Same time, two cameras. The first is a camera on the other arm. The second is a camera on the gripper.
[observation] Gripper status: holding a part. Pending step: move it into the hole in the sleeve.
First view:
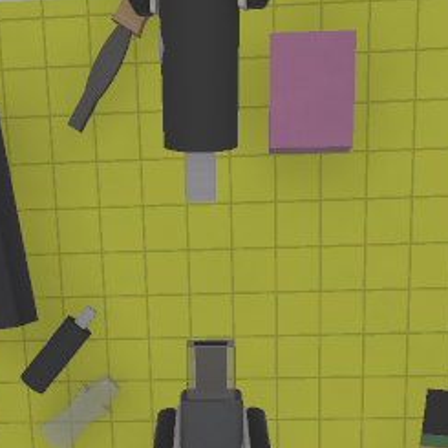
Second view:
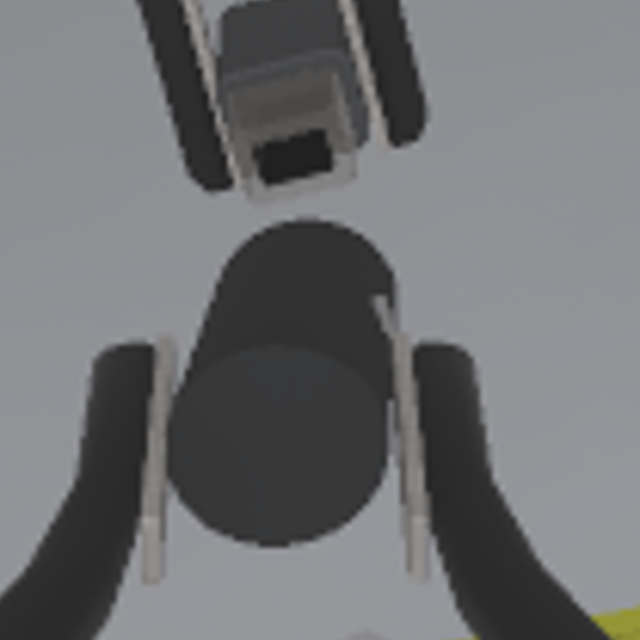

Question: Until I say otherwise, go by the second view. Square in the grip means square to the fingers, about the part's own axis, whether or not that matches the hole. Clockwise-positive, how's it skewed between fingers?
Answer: -13°

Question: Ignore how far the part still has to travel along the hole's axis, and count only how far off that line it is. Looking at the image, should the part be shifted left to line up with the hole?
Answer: Yes

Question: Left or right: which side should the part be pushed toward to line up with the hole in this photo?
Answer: left

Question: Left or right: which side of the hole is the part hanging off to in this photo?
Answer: right

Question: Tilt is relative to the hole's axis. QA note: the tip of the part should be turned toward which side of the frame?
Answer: Left

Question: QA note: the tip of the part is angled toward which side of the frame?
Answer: Right

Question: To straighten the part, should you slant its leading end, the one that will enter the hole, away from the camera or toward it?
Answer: toward

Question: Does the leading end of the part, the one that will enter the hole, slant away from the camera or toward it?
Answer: away

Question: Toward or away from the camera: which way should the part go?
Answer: Away from the camera
